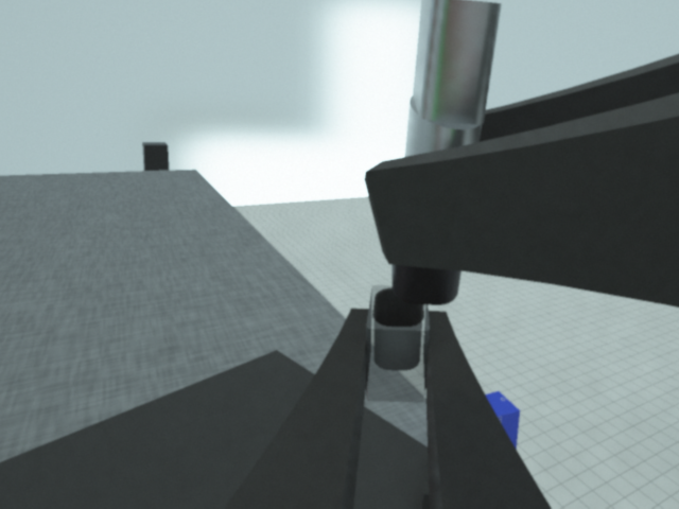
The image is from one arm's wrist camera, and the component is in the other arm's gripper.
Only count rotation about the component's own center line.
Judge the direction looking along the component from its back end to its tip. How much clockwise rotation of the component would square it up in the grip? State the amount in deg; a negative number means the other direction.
24.8
